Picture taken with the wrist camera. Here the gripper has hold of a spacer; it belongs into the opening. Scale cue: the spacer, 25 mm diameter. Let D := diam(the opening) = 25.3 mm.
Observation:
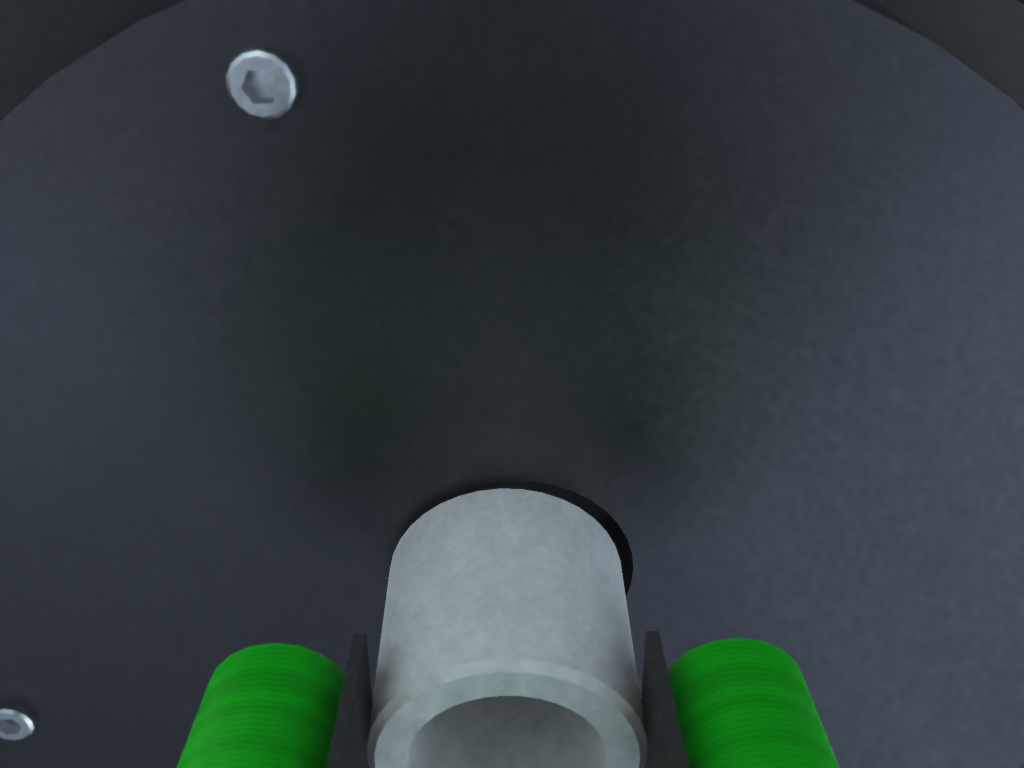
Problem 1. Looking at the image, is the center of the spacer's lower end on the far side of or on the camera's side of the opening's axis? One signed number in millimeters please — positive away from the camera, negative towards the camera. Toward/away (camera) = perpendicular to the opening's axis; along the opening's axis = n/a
0.0
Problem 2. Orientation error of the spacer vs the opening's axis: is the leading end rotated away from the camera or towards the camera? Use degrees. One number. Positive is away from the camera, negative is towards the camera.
0
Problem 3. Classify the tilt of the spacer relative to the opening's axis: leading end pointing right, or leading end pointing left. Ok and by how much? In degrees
0 degrees
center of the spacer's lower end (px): (505, 579)
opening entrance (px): (517, 573)
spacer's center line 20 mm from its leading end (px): (507, 733)
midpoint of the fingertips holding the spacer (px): (506, 701)
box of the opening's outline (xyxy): [400, 481, 632, 654]
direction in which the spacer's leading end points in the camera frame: [-0.01, -0.54, 0.84]
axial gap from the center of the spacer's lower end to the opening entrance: 1.0 mm
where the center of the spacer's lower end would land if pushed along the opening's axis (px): (505, 573)
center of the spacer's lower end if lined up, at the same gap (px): (517, 579)
